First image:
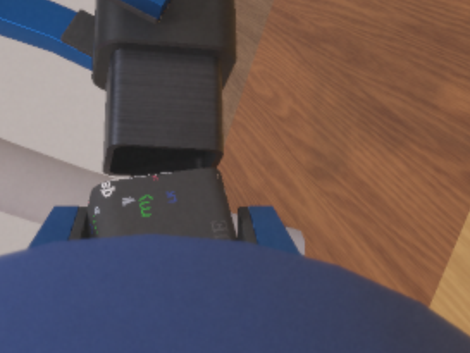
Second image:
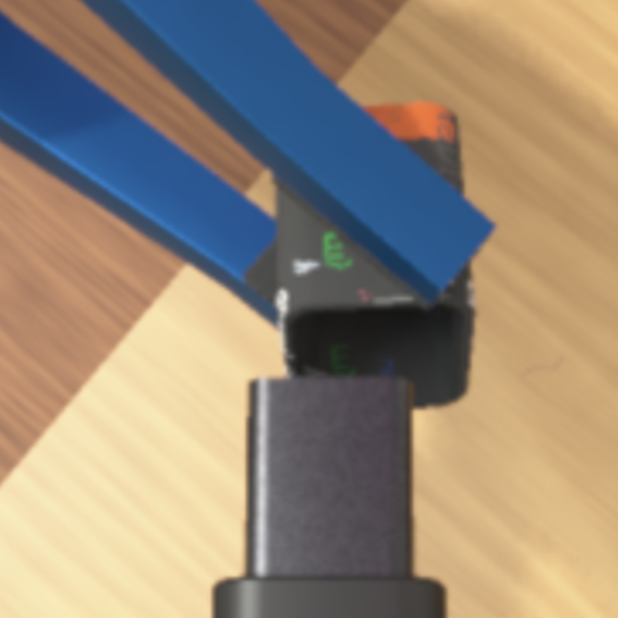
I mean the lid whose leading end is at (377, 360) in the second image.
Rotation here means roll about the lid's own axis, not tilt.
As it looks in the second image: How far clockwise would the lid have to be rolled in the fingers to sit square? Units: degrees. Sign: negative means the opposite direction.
9.6

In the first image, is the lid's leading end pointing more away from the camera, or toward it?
Away
